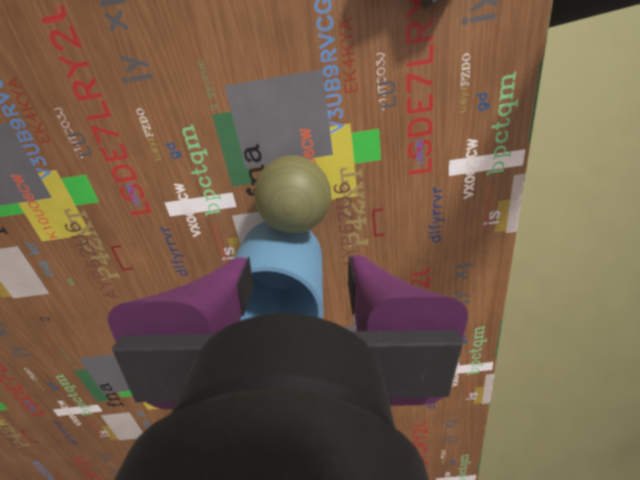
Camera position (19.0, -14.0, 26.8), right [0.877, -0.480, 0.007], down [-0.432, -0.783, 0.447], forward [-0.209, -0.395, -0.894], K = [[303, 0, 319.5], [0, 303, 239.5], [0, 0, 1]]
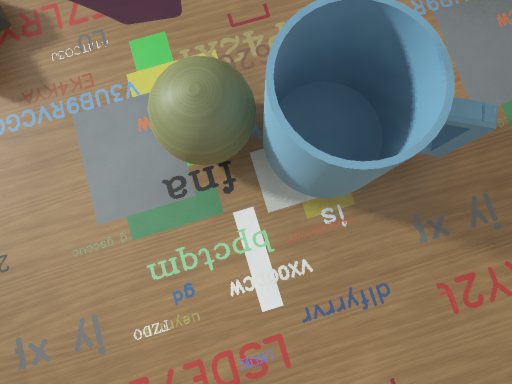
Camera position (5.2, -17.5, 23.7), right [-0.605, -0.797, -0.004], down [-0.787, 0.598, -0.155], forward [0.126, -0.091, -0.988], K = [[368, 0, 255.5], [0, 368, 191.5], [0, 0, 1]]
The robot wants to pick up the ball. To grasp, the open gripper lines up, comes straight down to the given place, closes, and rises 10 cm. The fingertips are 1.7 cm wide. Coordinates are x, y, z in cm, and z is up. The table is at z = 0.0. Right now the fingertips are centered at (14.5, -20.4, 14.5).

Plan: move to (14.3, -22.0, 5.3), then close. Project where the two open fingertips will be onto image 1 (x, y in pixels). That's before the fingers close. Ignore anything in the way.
(284, 223) and (343, 222)

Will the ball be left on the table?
Yes.
